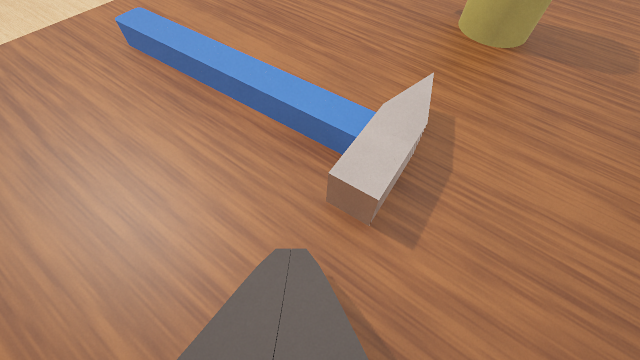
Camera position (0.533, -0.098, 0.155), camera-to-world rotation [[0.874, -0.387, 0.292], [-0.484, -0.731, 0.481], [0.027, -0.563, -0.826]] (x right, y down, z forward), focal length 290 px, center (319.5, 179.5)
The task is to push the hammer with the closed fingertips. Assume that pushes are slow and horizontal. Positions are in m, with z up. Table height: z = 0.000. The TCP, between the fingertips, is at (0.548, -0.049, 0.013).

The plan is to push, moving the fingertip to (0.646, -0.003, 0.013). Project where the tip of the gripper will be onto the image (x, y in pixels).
(392, 130)

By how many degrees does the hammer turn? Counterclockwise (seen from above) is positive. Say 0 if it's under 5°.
27
